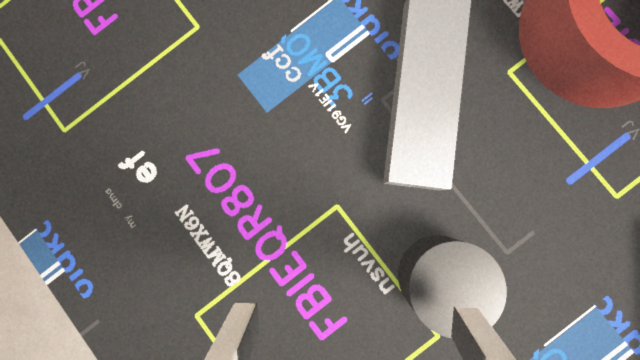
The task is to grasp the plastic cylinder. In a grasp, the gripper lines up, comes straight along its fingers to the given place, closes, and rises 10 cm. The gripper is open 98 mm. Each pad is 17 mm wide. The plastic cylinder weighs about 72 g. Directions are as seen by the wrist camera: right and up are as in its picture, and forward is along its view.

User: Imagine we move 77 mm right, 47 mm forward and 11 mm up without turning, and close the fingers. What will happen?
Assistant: It's held firmly, and lifts cleanly.
